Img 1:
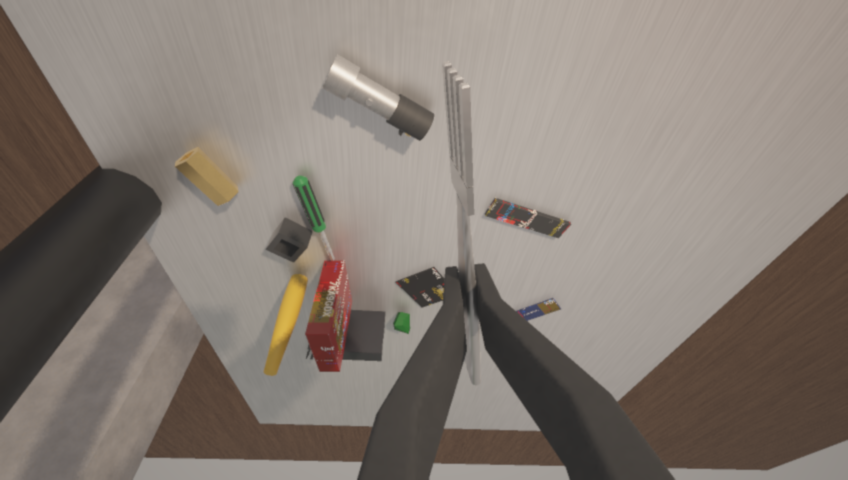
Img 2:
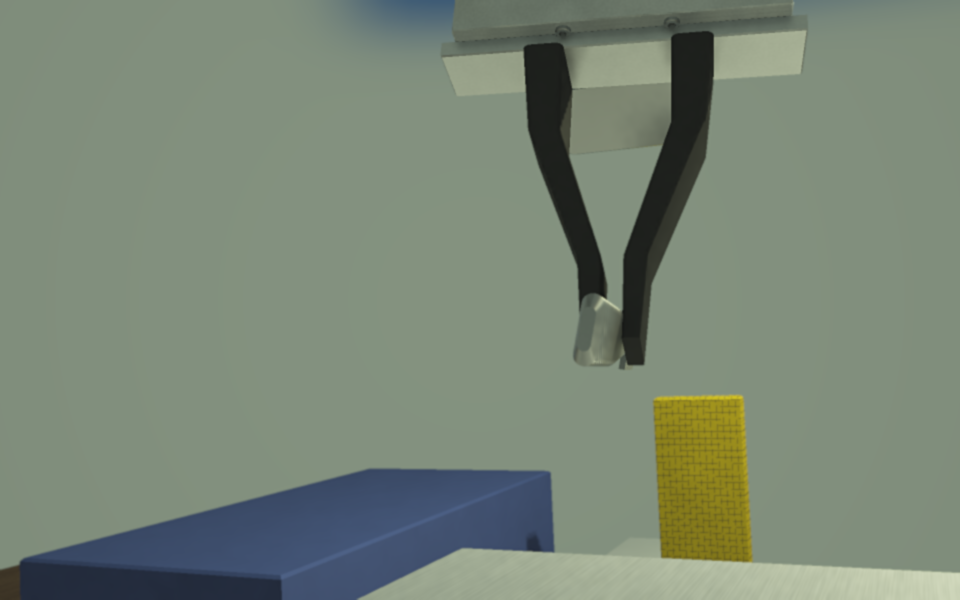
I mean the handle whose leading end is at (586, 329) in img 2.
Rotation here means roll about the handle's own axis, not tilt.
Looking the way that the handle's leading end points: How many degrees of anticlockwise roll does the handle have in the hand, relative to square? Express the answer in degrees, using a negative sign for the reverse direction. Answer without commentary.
10
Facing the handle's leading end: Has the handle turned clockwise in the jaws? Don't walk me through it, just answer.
yes
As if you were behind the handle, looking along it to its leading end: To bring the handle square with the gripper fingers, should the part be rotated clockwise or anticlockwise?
clockwise
